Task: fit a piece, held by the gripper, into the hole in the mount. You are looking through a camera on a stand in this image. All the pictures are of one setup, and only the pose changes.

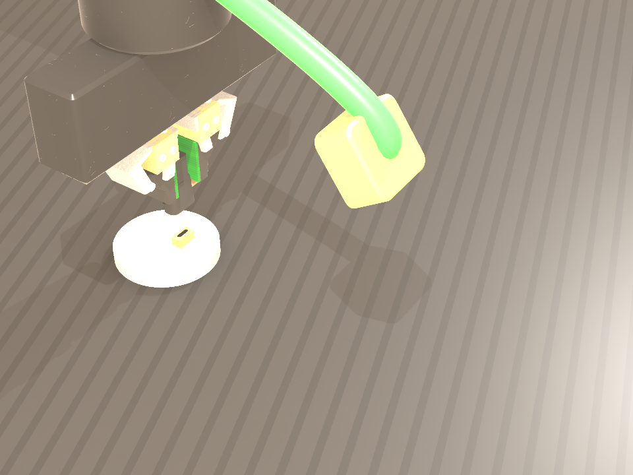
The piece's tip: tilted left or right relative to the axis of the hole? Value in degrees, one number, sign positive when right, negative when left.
0.0
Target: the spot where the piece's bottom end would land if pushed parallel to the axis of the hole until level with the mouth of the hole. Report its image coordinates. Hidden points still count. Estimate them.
x=182, y=233
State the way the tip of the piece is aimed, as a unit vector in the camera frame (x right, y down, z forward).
[0.01, 0.78, 0.62]

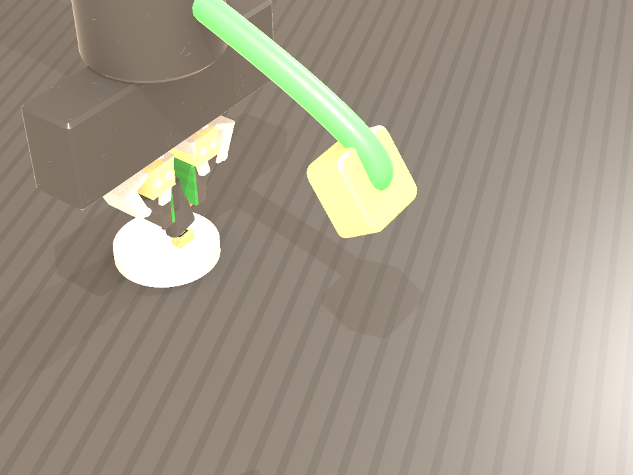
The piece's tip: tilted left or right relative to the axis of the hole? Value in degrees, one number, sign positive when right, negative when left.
7.2
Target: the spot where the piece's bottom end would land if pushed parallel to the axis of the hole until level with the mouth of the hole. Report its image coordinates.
x=182, y=233
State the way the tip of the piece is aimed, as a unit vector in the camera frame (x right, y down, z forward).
[0.11, 0.68, 0.73]
